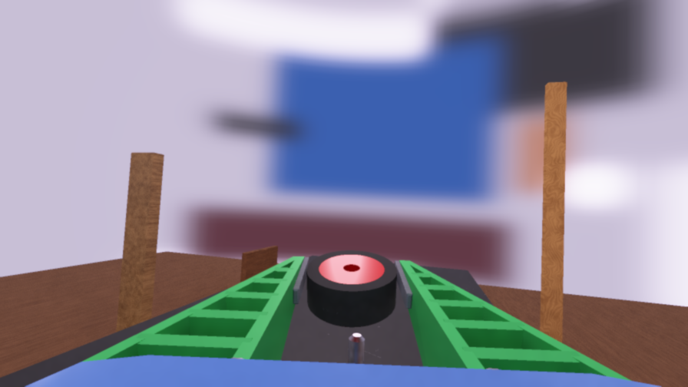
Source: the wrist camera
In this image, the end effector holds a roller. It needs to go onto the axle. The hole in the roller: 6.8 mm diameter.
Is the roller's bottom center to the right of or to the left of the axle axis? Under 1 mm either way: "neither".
Left
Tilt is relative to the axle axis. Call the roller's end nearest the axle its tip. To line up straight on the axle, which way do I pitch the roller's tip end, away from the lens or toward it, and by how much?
Toward the lens, 15°
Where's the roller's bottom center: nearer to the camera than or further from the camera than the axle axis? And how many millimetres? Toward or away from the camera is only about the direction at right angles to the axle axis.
Further, 2.5 mm
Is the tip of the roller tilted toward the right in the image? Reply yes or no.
yes
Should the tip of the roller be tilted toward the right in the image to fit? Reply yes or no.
no
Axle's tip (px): [357, 335]
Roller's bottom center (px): [351, 300]
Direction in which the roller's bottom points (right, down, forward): [0.00, 0.98, 0.21]
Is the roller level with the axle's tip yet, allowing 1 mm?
No
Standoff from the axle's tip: 12.6 mm
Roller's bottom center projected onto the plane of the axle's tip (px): [349, 331]
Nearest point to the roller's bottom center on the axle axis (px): [358, 303]
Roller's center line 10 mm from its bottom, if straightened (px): [352, 276]
